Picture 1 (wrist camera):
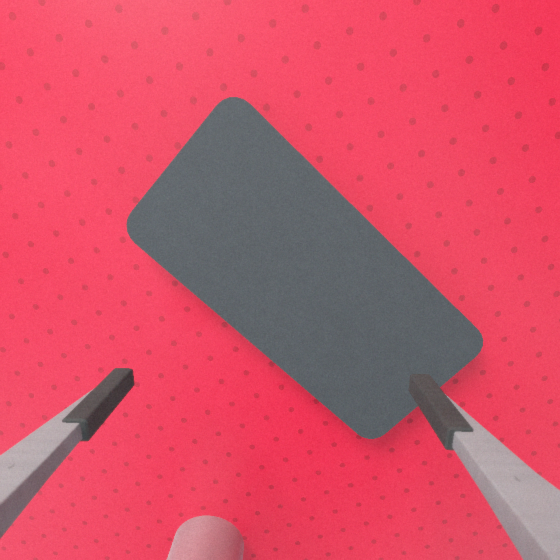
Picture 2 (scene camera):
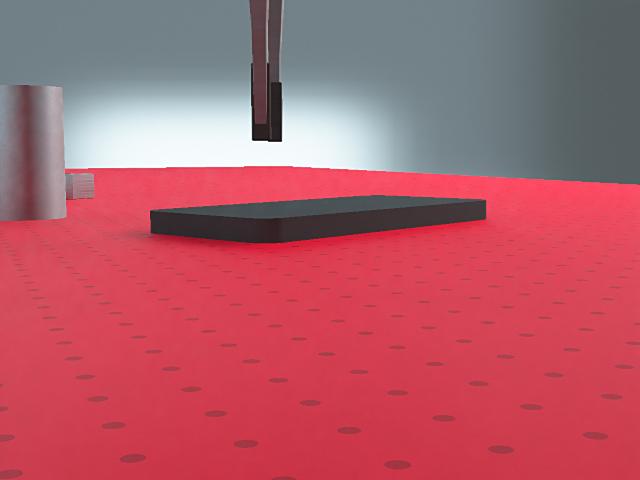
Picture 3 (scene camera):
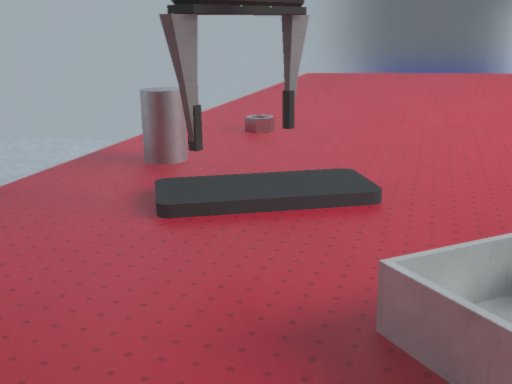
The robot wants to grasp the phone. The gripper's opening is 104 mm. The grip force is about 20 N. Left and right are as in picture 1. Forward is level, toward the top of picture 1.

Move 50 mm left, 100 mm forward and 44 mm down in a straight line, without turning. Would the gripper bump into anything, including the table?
Yes
